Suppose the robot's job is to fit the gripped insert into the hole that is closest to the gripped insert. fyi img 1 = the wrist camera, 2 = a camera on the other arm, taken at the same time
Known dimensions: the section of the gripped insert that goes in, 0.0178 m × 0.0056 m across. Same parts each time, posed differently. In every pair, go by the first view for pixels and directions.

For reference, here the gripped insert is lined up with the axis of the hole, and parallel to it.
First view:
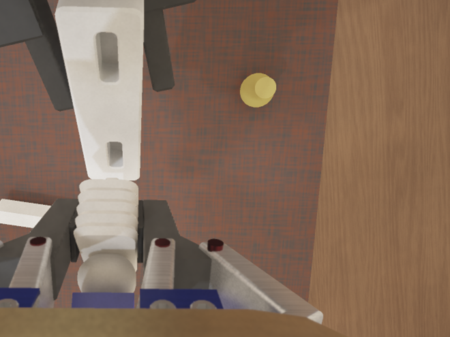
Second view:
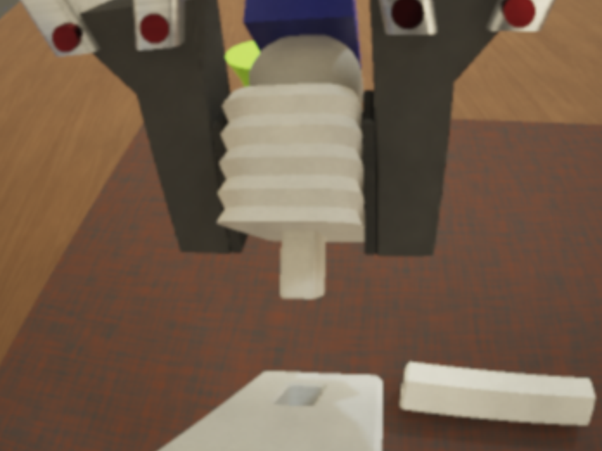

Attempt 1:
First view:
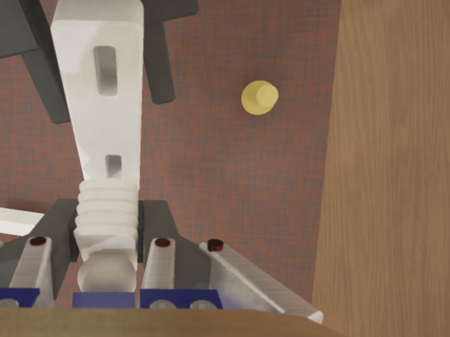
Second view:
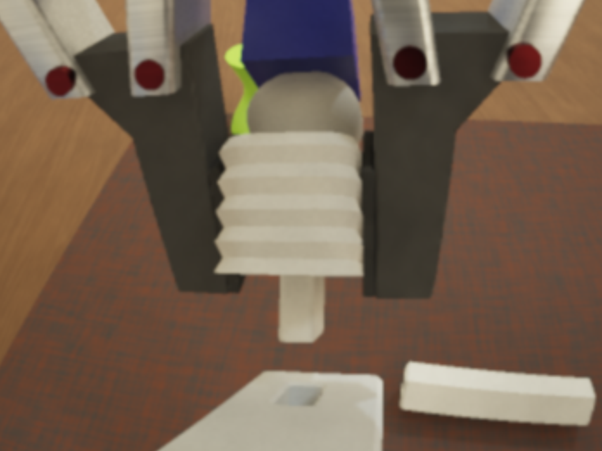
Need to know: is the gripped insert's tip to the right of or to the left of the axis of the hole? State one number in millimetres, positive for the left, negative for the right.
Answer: 0.0

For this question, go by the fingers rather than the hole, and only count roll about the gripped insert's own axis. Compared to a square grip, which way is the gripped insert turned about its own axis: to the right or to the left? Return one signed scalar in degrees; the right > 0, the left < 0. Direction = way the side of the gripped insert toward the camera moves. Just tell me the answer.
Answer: 0

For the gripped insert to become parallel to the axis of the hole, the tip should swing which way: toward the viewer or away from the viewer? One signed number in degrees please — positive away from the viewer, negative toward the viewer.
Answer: 0
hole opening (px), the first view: (114, 168)
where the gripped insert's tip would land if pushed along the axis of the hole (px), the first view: (114, 169)

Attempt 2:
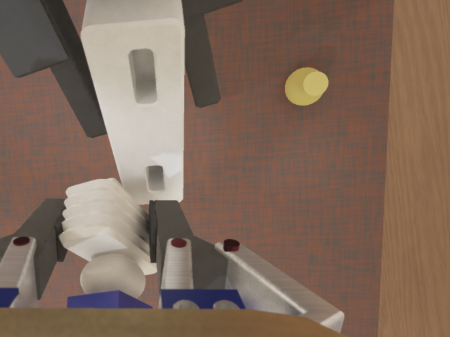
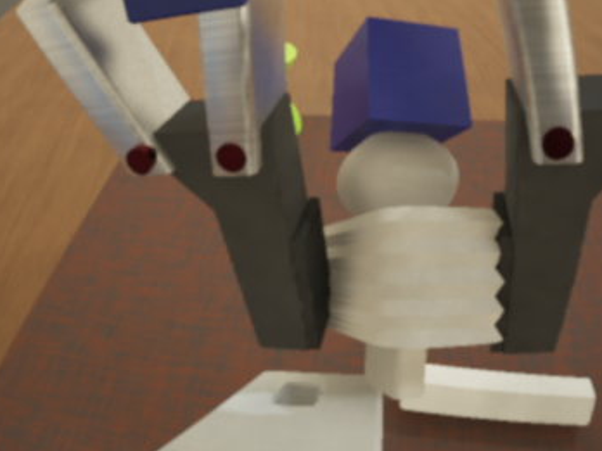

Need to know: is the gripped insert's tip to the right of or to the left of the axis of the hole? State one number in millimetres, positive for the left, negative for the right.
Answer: 15.3

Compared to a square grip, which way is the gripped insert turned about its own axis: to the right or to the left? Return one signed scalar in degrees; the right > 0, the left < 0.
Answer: -27

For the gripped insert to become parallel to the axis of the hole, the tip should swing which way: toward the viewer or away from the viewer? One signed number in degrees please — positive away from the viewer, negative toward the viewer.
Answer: 0
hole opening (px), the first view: (155, 180)
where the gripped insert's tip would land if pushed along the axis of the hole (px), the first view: (118, 188)

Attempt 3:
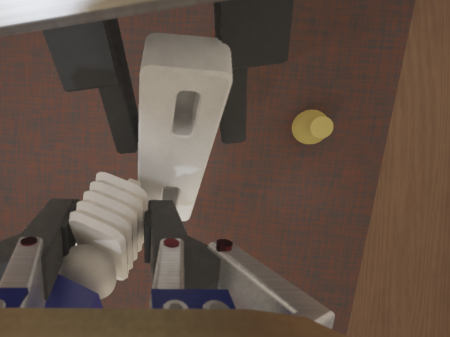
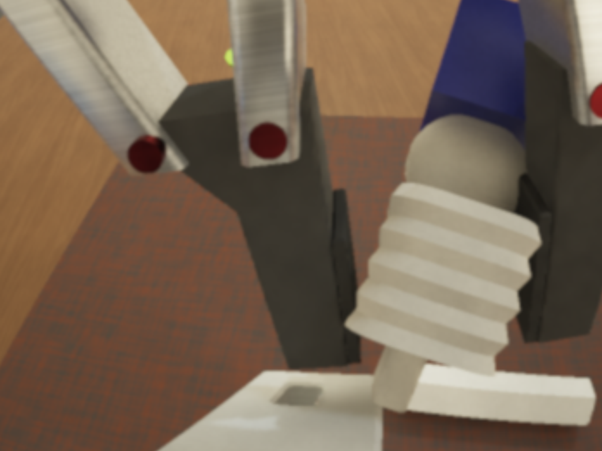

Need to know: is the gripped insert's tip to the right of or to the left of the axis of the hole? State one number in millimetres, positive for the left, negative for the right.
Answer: 15.0

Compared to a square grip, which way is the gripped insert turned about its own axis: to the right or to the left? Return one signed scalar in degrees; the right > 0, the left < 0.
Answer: 0

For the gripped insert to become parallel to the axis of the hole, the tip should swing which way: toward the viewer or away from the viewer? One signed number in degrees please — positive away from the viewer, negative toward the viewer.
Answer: -1
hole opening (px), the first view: (169, 199)
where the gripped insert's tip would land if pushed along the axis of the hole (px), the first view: (135, 188)

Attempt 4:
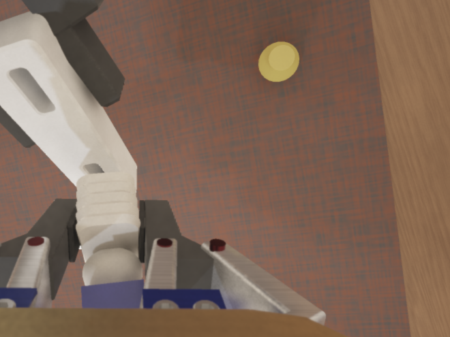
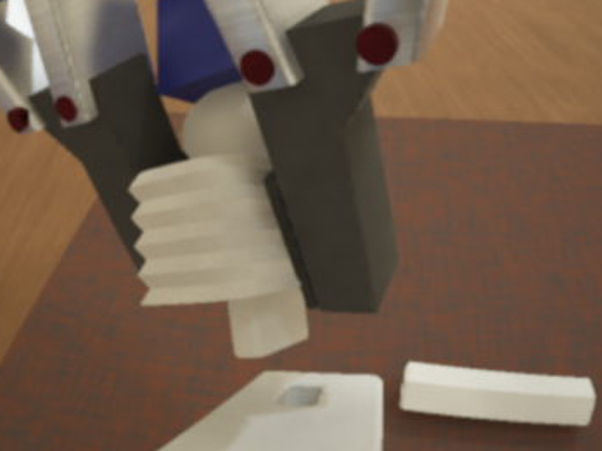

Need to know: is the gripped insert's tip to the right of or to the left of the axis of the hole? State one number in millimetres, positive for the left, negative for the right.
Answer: -4.0

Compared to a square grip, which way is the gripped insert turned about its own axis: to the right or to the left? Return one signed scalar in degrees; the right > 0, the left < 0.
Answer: 0

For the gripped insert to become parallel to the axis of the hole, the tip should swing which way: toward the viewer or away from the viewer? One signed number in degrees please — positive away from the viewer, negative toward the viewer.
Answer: -7
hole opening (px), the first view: (99, 176)
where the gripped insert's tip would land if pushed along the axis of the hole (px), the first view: (108, 174)

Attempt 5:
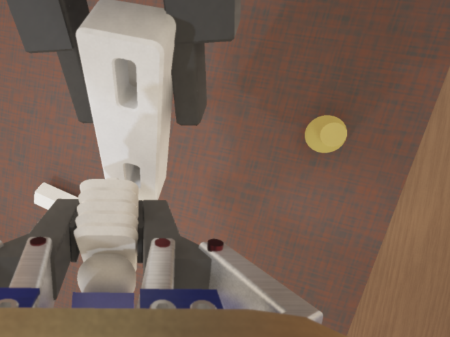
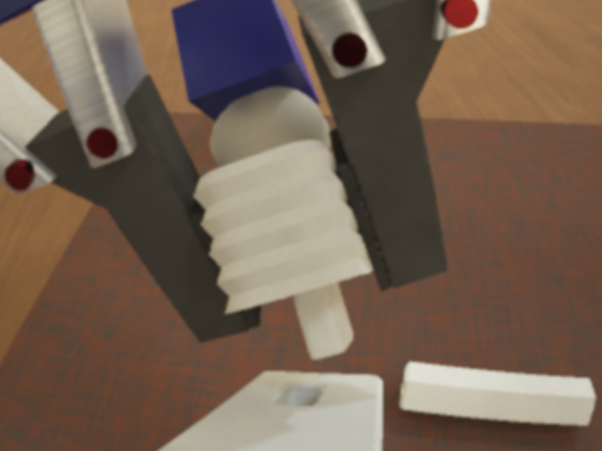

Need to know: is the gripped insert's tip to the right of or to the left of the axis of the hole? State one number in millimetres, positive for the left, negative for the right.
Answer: 5.8

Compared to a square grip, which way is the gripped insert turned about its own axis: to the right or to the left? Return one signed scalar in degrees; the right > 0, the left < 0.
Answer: 0

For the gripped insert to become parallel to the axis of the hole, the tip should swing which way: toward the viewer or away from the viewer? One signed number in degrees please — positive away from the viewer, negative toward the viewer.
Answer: -6
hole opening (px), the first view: (132, 177)
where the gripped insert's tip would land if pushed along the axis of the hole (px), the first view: (120, 172)
